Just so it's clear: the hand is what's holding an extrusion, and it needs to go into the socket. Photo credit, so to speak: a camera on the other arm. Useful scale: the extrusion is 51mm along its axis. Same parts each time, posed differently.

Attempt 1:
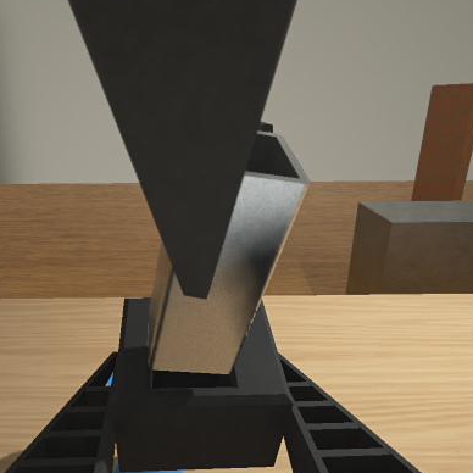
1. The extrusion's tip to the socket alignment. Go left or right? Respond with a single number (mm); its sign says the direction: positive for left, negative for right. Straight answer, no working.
0
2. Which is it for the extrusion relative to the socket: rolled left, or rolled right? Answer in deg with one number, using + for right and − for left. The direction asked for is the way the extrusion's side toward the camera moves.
1
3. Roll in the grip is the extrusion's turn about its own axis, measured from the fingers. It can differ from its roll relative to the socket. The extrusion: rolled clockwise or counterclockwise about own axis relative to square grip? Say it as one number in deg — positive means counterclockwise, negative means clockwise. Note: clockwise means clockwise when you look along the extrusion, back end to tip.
17
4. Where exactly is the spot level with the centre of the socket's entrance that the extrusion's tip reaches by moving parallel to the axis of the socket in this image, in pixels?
x=187, y=359

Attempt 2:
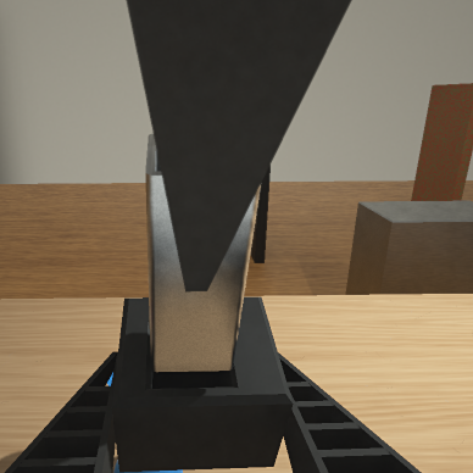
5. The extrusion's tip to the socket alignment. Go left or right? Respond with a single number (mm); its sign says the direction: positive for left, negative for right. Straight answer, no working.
0
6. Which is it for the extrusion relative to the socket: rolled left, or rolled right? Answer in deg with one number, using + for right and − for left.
0
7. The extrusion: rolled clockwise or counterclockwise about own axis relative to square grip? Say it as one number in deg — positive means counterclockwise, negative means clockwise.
0
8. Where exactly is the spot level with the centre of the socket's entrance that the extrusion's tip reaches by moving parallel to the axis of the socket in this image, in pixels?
x=189, y=351
